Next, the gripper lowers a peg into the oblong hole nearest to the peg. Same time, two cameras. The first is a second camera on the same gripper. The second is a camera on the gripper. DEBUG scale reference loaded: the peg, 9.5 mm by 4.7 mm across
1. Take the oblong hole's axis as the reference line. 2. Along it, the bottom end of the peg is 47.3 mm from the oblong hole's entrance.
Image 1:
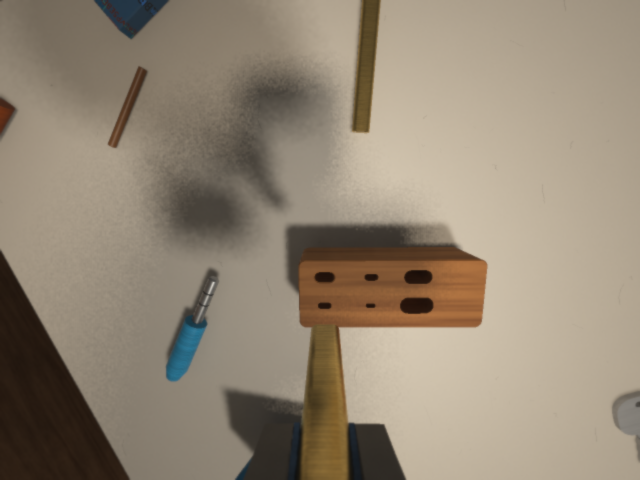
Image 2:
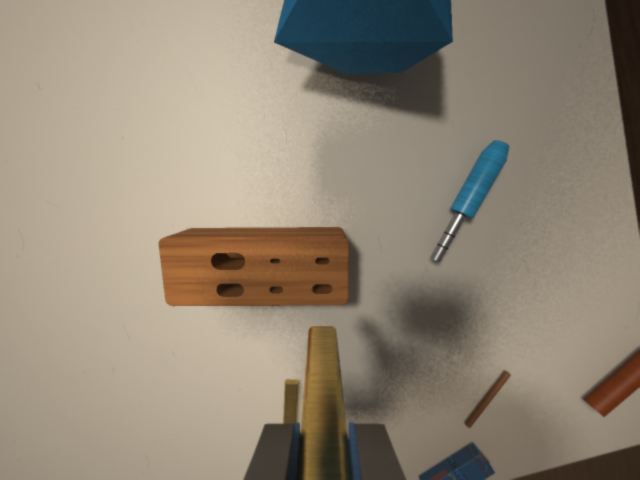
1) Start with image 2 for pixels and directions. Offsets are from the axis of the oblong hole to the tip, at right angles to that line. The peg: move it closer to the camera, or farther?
Farther
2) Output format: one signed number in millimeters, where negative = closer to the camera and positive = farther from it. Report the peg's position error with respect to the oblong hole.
-3.2
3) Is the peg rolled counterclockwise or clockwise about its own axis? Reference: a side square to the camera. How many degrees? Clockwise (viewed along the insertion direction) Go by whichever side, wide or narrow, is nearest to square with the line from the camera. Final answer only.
0°
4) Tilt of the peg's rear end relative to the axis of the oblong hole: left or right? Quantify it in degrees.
0°
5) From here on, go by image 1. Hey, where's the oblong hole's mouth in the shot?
(324, 277)
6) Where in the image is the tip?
(325, 330)
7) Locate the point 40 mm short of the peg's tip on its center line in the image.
(324, 428)
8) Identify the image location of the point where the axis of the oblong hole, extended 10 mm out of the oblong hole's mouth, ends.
(324, 284)
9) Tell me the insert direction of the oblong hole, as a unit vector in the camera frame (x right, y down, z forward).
[0.01, -0.18, 0.98]
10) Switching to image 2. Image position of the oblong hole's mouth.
(322, 289)
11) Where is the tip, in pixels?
(322, 331)
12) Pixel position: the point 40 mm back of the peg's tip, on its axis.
(323, 436)
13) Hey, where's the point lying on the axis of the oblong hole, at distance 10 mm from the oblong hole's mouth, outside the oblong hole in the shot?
(322, 297)
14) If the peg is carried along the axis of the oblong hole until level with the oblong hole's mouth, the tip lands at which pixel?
(322, 283)
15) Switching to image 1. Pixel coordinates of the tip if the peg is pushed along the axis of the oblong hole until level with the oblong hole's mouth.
(324, 283)
